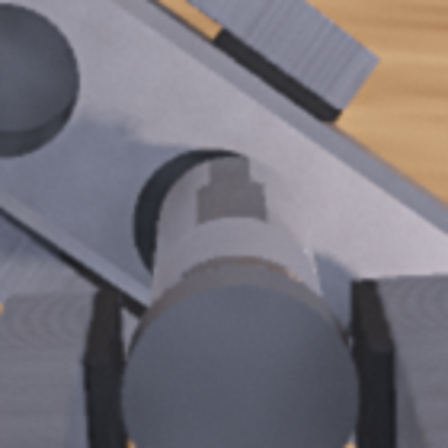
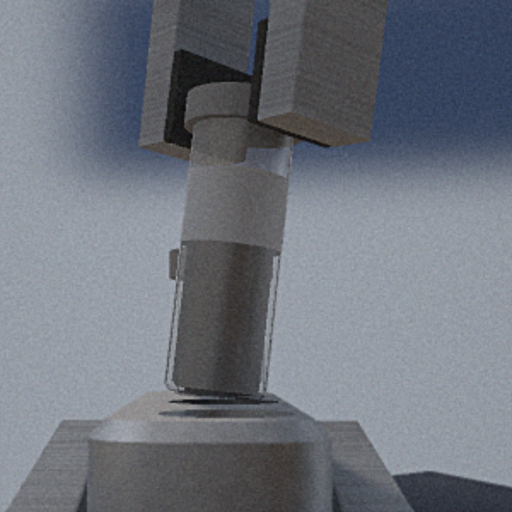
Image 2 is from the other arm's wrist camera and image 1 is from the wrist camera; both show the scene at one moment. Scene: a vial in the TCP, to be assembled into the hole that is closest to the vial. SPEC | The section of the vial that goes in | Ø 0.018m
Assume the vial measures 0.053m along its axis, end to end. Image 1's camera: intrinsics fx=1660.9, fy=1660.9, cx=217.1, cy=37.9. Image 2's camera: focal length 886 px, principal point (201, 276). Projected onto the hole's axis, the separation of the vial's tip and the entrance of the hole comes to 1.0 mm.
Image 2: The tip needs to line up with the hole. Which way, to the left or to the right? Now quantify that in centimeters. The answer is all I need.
right, 0.16 cm
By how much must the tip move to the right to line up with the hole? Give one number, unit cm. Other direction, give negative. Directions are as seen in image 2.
0.16
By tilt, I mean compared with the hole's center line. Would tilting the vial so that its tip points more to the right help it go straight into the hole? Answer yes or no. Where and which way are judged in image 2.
yes
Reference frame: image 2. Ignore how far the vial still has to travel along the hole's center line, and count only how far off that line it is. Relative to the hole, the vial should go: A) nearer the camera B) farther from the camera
A
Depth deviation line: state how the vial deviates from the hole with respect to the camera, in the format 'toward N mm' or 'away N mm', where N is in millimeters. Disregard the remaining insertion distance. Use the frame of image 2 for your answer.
away 2.3 mm
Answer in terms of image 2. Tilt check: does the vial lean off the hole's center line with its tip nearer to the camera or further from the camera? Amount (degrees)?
nearer, 1°
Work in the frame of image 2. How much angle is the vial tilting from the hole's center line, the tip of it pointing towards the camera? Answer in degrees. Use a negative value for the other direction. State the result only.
1
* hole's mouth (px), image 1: (209, 224)
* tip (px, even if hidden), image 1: (232, 226)
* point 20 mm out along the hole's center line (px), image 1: (219, 260)
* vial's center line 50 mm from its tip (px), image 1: (239, 387)
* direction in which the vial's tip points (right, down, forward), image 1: [0.00, -0.19, 0.98]
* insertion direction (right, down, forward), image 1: [-0.06, -0.09, 0.99]
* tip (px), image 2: (214, 395)
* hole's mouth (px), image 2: (223, 401)
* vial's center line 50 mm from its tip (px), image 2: (245, 115)
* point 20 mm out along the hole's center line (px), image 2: (223, 285)
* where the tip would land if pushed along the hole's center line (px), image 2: (214, 400)
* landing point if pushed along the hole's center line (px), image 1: (232, 224)
